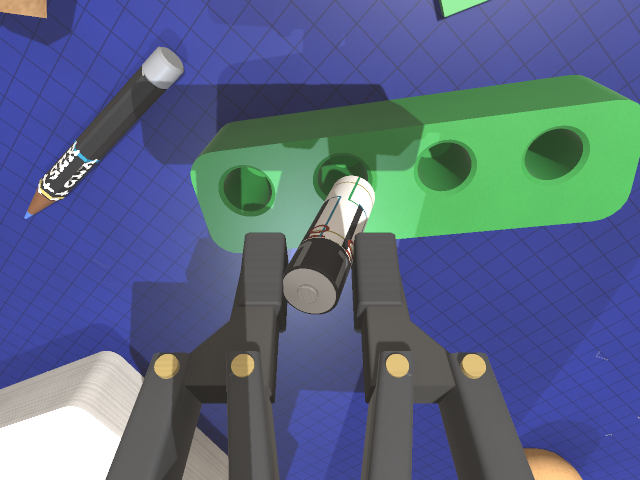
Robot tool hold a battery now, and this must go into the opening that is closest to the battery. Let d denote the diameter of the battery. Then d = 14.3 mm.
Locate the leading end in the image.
(353, 195)
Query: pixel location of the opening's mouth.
(342, 180)
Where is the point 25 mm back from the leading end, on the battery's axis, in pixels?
(334, 235)
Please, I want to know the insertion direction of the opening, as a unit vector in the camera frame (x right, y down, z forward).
[0.07, -0.55, 0.83]
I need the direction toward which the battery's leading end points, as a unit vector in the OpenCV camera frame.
[0.27, -0.52, 0.81]
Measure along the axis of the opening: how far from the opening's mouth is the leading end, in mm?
2.4 mm
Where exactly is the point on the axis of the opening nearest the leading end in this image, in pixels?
(342, 184)
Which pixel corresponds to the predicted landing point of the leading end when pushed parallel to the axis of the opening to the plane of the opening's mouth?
(353, 192)
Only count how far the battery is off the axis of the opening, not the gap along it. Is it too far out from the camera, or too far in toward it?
Too far out from the camera, 3.9 mm.
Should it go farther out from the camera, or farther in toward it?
Farther in toward the camera, 3.9 mm.
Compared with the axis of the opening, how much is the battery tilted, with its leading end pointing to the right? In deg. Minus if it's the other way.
11
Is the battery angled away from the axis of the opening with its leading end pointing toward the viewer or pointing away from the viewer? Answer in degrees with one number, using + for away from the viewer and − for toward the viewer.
0
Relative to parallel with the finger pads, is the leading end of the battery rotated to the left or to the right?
right
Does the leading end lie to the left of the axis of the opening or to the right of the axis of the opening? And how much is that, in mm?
right, 3.7 mm
